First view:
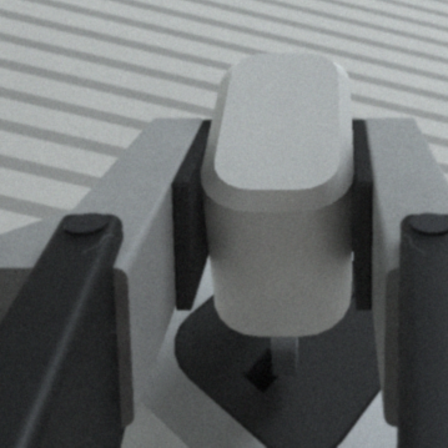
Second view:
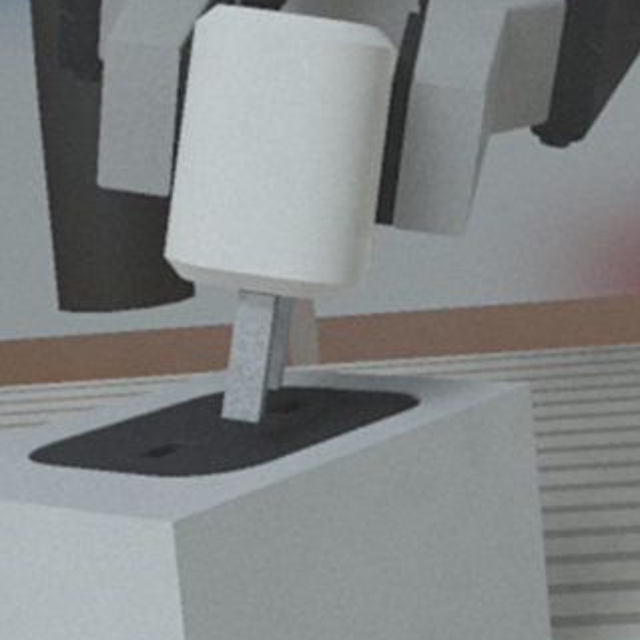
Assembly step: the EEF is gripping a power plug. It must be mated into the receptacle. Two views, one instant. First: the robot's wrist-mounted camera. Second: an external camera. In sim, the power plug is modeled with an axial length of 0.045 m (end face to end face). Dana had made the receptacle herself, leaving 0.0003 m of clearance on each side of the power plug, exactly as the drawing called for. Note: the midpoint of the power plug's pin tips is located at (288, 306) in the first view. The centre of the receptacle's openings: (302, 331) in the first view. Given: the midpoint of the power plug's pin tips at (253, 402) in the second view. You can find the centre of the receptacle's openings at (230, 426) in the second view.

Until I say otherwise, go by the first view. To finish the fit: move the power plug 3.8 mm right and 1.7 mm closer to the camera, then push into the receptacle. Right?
Not yet. Tilt the power plug's back end 12° right and 5° farther from the camera, pivoting on its tip. Roll it 35° clockwise, as seen from its back end. Then make that move, and guide it straight in.
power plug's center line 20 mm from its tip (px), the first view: (285, 228)
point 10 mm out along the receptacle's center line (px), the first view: (314, 294)
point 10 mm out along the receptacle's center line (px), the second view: (222, 343)
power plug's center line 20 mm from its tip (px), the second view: (276, 234)
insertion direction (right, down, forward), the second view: [0.09, 0.99, 0.09]
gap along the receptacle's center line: 3.1 mm
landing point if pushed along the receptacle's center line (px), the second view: (256, 428)
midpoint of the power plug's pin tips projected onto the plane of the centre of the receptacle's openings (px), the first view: (285, 317)
